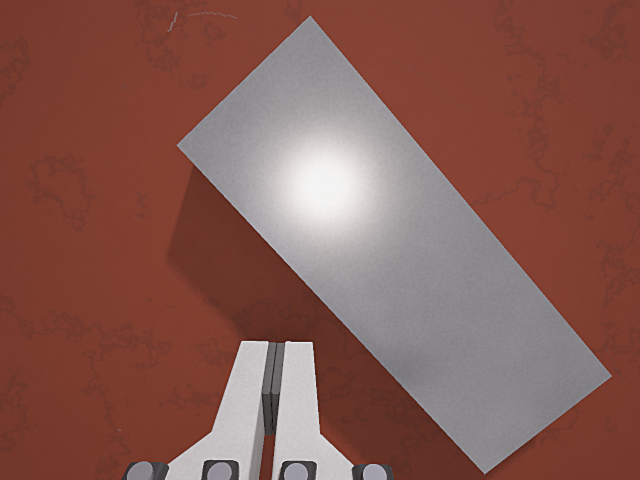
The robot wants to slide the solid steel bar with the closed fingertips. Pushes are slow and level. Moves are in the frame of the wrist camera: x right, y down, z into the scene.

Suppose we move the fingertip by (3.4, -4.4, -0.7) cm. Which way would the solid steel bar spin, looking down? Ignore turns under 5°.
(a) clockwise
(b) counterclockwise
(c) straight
a

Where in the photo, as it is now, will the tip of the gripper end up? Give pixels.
(399, 208)

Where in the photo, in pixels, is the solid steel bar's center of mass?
(398, 259)

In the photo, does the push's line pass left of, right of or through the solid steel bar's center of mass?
Left of it
